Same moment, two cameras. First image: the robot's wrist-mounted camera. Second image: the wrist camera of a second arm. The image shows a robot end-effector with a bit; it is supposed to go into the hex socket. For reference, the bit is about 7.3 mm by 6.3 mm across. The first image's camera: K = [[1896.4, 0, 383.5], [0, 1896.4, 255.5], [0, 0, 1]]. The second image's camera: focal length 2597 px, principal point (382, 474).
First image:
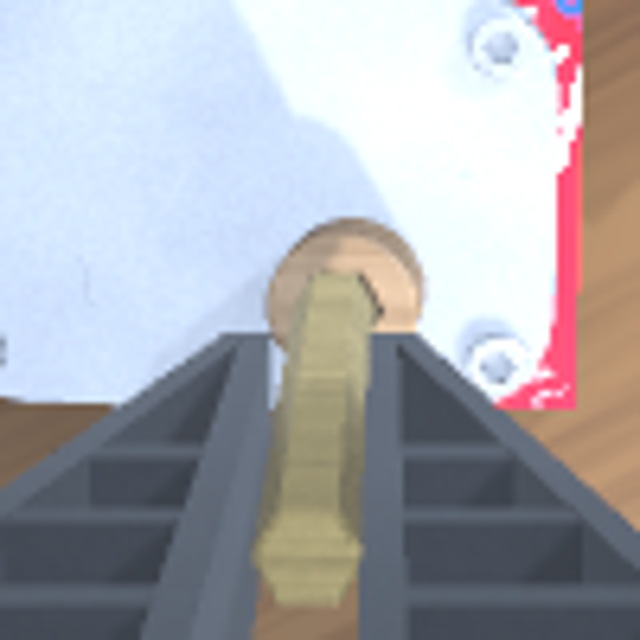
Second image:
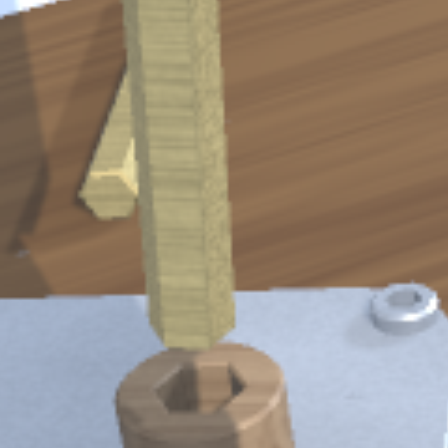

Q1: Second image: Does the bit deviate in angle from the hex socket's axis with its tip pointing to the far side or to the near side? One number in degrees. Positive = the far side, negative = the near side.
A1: +5

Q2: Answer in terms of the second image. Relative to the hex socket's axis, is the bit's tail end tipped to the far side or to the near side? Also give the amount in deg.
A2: near side, 5 degrees

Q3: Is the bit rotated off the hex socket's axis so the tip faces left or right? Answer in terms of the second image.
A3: left

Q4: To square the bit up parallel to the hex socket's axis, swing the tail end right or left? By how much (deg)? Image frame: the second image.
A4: left, 5 degrees

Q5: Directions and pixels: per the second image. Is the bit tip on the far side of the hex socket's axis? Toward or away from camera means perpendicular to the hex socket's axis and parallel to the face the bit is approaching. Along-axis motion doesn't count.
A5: yes

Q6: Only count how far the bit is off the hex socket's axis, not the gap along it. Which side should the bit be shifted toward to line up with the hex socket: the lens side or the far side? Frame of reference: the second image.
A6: the lens side

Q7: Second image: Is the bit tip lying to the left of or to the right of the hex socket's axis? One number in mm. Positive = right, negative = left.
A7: 0

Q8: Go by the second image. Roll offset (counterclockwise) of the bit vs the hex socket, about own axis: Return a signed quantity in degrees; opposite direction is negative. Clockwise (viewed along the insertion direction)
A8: 0

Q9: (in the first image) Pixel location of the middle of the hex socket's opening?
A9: (341, 308)

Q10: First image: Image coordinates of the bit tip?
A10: (333, 303)

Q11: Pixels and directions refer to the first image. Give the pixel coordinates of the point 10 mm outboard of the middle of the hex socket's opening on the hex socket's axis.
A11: (327, 331)

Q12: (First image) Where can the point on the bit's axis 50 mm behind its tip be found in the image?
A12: (314, 499)

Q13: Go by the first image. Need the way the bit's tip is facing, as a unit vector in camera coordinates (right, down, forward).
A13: [0.00, -0.24, 0.97]

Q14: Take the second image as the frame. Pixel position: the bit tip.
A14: (192, 328)

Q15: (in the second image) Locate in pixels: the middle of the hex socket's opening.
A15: (198, 387)

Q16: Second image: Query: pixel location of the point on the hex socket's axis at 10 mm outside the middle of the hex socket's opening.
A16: (181, 287)

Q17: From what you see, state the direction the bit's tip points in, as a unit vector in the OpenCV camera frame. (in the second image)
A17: [0.01, 0.75, 0.66]

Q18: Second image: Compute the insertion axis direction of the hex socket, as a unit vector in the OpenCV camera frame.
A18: [0.10, 0.79, 0.60]

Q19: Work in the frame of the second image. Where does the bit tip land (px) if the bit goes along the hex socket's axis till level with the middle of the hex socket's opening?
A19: (200, 376)

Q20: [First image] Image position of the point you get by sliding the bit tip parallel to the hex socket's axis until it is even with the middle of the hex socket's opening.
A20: (340, 292)

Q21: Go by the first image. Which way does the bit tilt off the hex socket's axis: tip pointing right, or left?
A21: left
